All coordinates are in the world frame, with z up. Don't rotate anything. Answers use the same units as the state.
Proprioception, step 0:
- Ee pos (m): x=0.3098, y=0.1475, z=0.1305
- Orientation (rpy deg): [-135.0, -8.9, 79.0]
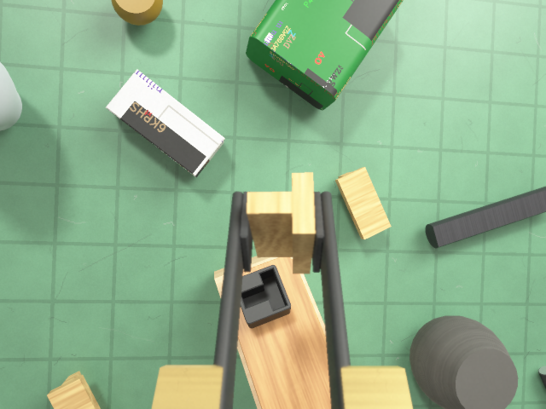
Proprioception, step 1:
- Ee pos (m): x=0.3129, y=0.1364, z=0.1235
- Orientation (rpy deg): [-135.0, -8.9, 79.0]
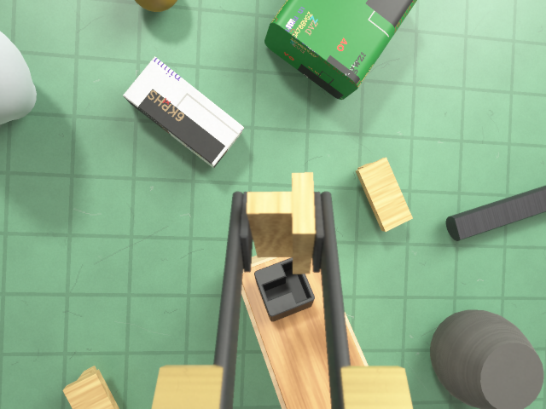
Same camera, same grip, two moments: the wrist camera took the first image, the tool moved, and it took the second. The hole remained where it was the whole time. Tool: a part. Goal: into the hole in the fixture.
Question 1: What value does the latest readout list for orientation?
[-135.0, -8.9, 79.0]
